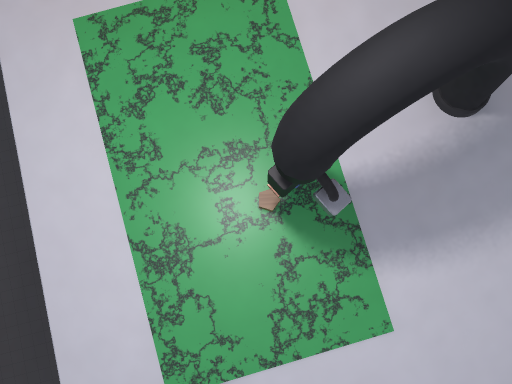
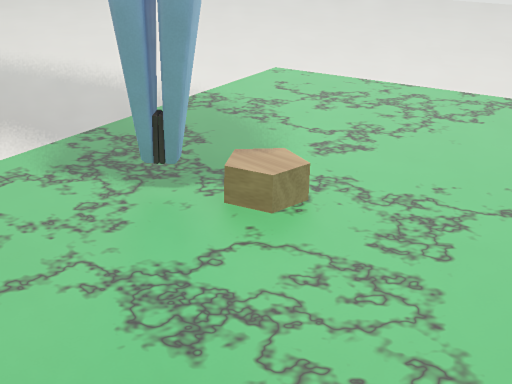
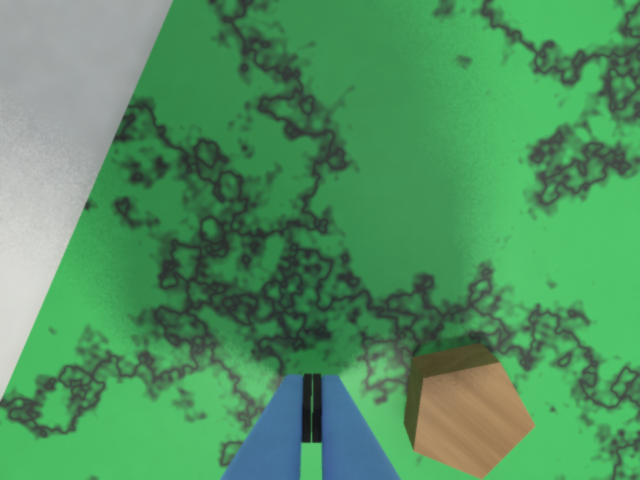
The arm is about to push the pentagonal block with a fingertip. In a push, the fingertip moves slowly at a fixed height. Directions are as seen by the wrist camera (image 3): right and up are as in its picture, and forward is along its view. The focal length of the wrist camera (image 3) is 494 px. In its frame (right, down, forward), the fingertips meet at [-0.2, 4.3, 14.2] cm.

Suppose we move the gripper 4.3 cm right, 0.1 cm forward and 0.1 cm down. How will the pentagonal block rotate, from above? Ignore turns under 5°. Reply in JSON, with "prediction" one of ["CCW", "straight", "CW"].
{"prediction": "CW"}
